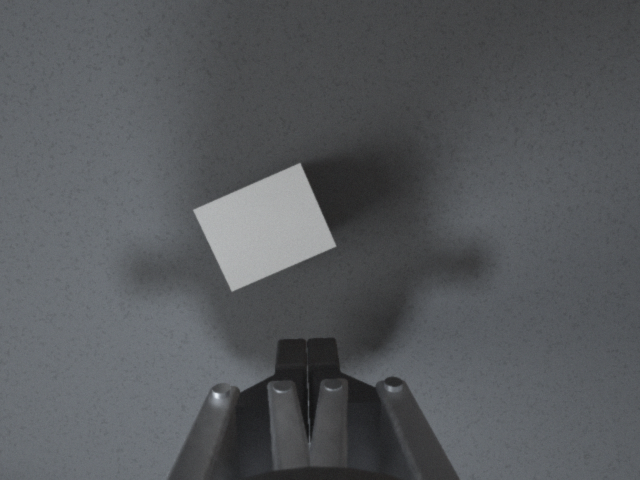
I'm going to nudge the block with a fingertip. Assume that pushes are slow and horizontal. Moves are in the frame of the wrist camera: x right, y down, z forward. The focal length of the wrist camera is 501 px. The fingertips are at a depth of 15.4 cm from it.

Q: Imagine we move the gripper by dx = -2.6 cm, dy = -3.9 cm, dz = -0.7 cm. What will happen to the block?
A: It slides, and turns clockwise by about 55° (seen from above).

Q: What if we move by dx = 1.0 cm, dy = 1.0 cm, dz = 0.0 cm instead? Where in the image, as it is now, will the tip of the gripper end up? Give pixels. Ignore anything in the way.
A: (341, 408)
